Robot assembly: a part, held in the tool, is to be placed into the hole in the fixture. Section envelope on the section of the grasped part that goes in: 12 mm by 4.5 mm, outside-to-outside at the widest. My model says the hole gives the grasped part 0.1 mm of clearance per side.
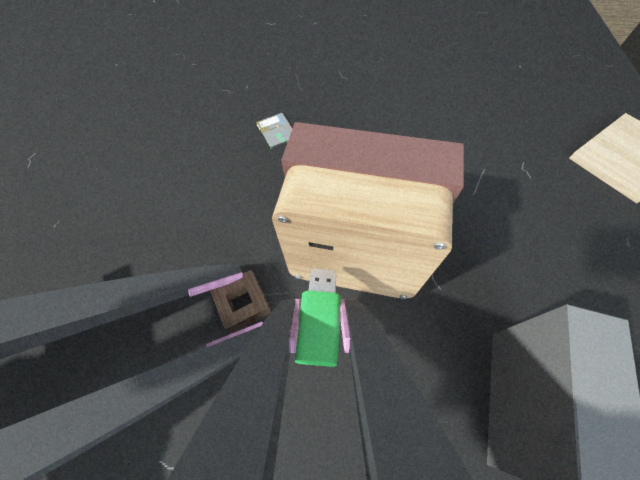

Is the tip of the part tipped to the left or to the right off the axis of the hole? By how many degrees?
7° left
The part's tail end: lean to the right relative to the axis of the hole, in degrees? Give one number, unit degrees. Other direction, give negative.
+7
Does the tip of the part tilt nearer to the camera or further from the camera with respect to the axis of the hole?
Further
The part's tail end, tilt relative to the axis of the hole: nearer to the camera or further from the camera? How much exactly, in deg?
7° nearer
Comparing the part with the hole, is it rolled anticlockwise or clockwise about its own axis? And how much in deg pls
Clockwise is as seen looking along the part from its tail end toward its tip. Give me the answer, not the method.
2° clockwise
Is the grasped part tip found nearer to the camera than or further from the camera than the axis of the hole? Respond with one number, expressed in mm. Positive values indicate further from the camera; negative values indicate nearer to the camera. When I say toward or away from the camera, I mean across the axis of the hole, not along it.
+3
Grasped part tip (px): (323, 271)
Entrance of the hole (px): (321, 246)
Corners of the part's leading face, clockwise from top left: (311, 267), (336, 269), (336, 274), (311, 272)
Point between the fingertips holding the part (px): (320, 304)
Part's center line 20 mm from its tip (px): (320, 311)
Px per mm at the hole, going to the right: 2.1
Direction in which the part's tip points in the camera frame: [0.08, -0.83, 0.55]
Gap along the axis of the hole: 11 mm
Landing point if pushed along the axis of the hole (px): (328, 251)
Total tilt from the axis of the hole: 10°
